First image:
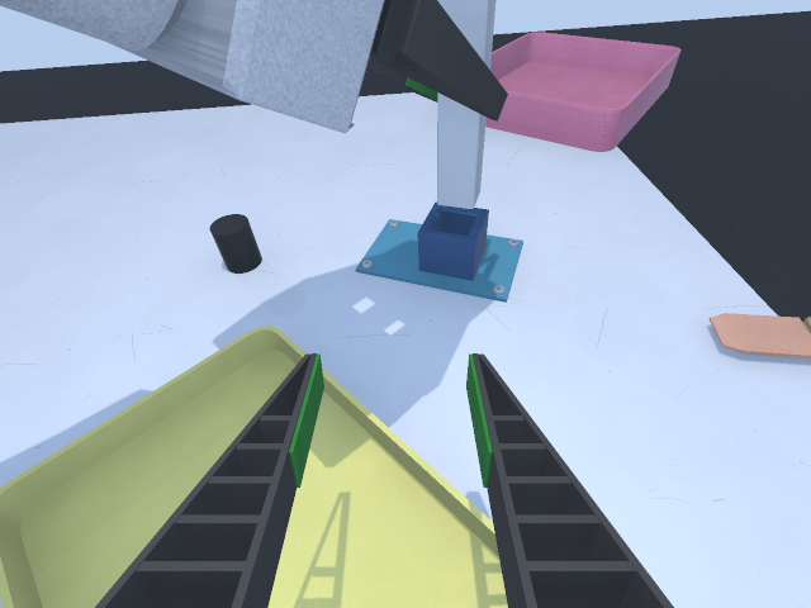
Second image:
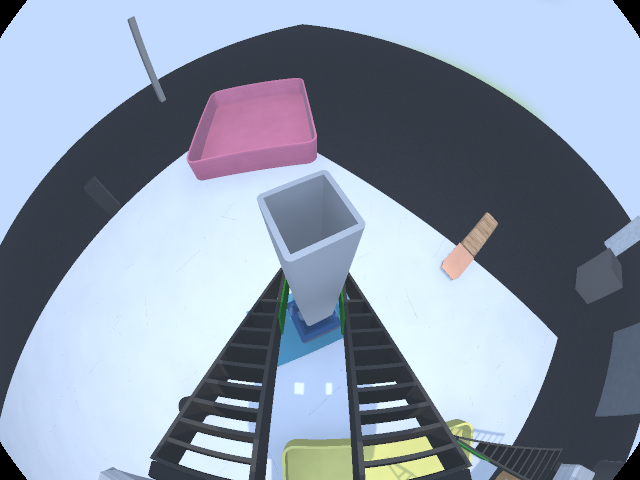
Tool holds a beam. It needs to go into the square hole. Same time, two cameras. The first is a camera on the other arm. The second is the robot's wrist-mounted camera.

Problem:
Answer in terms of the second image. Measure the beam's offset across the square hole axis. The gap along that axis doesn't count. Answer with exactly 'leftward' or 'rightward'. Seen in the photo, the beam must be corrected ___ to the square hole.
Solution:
leftward

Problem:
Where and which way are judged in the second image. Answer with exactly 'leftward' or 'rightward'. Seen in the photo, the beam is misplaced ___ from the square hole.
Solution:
rightward

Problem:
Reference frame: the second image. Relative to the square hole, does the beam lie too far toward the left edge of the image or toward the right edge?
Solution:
It lies too far toward the right edge.

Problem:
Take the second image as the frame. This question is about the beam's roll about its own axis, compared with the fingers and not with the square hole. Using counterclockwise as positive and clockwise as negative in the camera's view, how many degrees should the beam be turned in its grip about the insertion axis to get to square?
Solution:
-27°

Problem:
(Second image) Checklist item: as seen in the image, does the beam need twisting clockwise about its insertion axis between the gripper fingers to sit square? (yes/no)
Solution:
Yes

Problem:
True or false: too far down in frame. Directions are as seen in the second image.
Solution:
False

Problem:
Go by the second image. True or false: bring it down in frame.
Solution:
True
